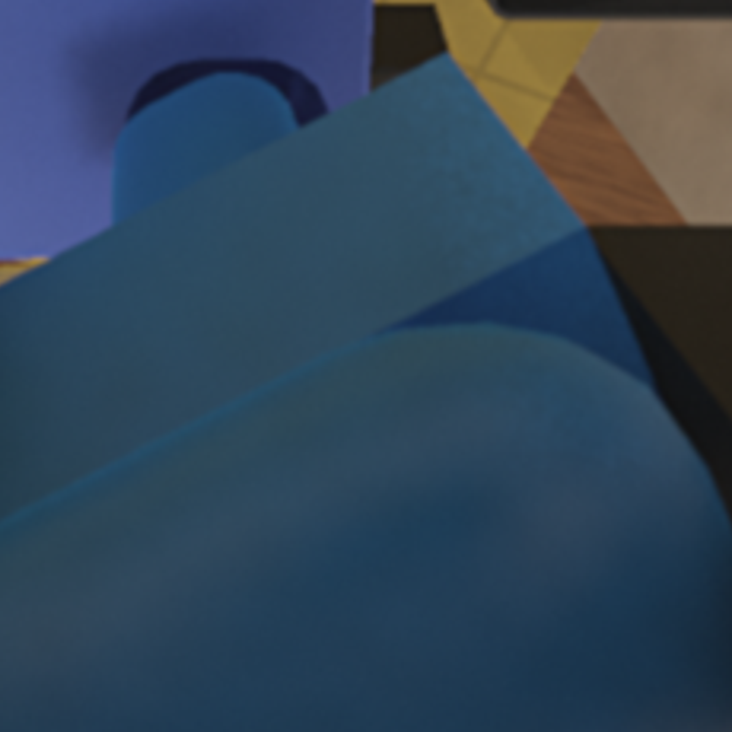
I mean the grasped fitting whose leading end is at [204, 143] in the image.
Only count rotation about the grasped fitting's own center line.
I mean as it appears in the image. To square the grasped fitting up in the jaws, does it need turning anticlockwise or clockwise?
Clockwise

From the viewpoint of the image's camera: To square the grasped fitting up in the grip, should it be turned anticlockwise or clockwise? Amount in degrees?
Clockwise, 27°

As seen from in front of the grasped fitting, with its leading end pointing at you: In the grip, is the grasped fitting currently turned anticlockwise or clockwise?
Clockwise
